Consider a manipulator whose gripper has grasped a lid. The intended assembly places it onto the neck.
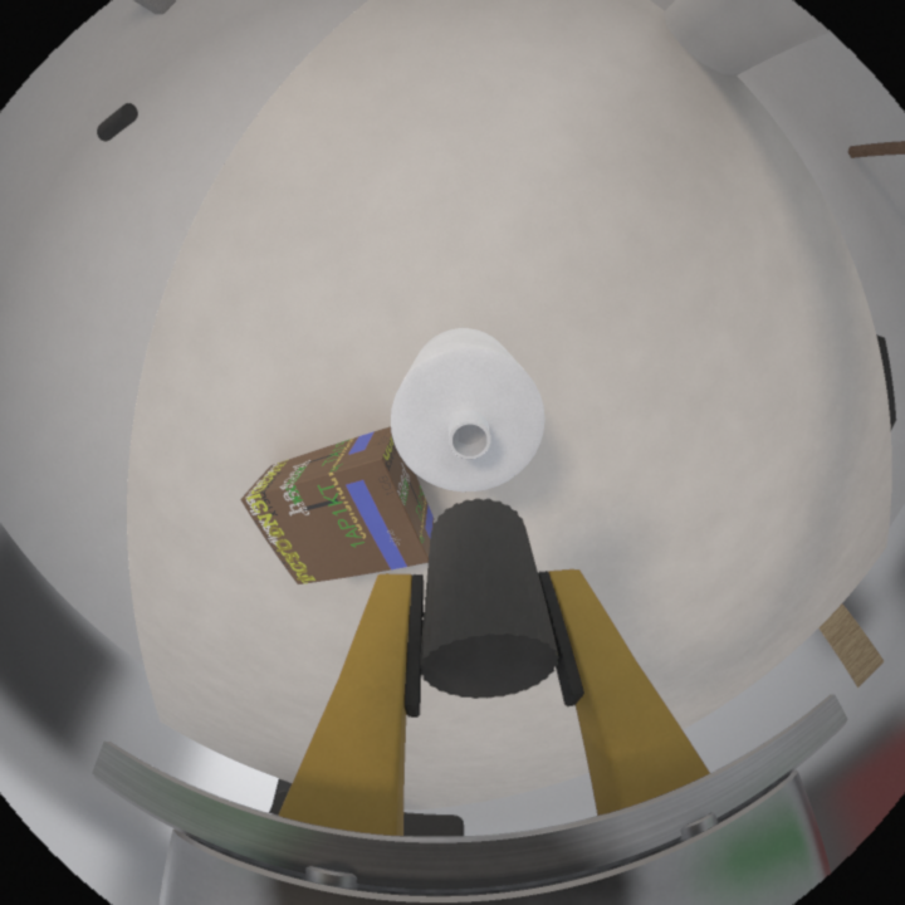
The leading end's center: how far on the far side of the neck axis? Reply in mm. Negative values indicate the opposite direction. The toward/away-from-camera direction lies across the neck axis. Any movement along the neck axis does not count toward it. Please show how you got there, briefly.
Leading end at (478, 538), neck at (469, 440)
Gap along the axis ≈ 49.2 mm
Pushed straight on, it lands at (469, 442)
Its miss has a component of 1.8 px to the far side
Scale that way ≈ 2.76 px/mm
Offset = 1.8 / 2.76 = 0.7 mm
=> 0.7

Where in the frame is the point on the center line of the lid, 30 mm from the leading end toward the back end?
(488, 663)

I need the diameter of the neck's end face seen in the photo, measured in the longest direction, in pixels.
43 px

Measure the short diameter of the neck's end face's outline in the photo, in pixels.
39 px

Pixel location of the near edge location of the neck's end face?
(467, 420)

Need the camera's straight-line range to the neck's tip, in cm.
11.6 cm
